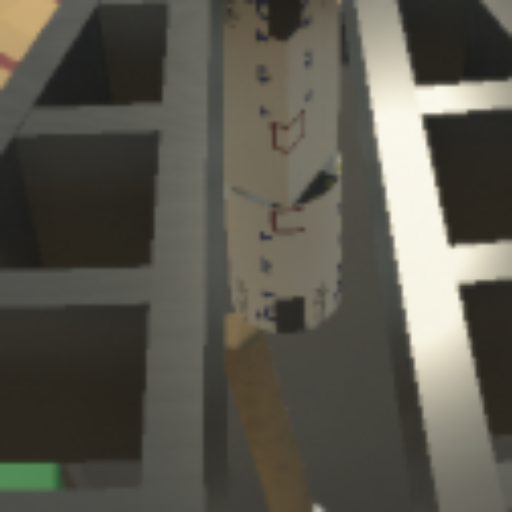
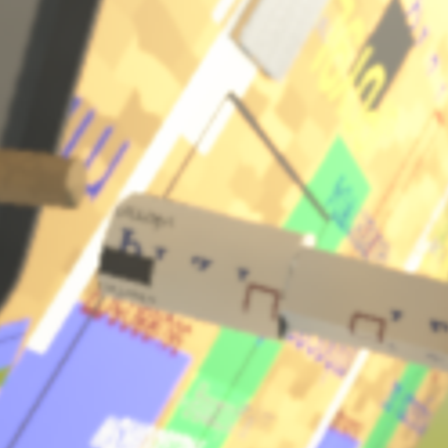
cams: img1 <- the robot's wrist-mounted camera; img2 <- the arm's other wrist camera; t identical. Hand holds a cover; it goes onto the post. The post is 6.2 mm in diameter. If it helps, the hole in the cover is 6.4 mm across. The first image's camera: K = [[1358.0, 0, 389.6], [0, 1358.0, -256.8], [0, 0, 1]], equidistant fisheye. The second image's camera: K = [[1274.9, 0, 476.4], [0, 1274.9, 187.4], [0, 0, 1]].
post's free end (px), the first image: [238, 329]
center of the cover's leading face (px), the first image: [285, 293]
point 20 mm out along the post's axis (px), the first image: [208, 218]
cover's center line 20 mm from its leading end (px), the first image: [282, 177]
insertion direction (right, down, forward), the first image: [0.10, 0.90, 0.43]
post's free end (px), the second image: [77, 184]
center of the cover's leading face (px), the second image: [120, 242]
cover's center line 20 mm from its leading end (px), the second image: [280, 284]
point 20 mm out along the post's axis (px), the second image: [242, 202]
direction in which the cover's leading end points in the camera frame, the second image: [-0.97, -0.24, 0.09]
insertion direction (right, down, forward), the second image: [-0.99, -0.11, 0.09]
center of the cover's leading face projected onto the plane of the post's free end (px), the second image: [77, 237]
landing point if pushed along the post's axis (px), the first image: [292, 320]
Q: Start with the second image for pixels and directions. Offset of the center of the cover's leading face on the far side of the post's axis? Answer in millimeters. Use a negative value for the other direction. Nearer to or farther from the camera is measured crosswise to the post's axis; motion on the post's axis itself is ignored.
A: 2.1
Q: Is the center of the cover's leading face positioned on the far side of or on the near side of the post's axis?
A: far side
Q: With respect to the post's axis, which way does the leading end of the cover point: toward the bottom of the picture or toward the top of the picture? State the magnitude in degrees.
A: 8 degrees up
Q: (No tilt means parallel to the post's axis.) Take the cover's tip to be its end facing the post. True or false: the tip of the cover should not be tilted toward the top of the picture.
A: True
